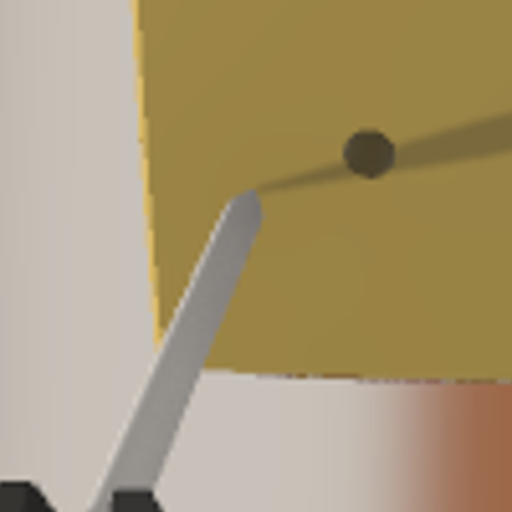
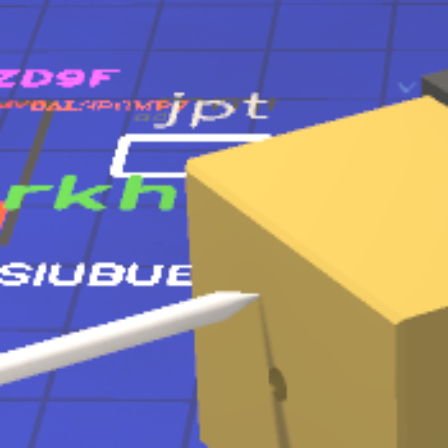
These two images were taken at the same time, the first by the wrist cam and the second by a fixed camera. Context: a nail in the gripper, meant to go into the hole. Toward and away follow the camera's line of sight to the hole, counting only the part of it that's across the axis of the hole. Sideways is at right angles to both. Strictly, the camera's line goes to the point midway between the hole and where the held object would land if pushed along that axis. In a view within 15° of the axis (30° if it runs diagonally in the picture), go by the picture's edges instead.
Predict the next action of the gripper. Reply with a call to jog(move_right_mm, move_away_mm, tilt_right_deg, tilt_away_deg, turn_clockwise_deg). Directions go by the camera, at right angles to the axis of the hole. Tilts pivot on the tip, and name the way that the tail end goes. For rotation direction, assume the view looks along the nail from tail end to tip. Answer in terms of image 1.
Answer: jog(8.9, -7.5, 0, 0, 0)

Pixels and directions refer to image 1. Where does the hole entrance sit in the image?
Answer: x=369, y=154

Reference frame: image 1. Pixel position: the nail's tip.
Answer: x=253, y=191

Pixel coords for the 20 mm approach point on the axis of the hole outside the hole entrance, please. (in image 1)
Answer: x=343, y=244

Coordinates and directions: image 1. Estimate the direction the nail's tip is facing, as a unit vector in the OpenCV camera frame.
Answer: [0.00, -0.25, 0.97]

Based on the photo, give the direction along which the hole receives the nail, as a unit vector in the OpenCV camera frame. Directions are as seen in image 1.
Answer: [0.00, -0.25, 0.97]

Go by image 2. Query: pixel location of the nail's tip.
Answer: x=258, y=295

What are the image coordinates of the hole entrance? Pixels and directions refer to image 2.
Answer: x=277, y=384

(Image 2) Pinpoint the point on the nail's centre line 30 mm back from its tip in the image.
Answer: x=46, y=356

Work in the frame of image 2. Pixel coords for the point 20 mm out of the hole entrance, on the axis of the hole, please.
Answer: x=139, y=426

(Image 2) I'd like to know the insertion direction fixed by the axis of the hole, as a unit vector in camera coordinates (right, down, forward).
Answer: [0.87, -0.31, 0.38]

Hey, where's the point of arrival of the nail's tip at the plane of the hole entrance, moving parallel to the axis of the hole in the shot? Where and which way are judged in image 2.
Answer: x=259, y=295

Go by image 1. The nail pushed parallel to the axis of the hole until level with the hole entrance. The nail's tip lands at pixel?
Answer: x=253, y=191
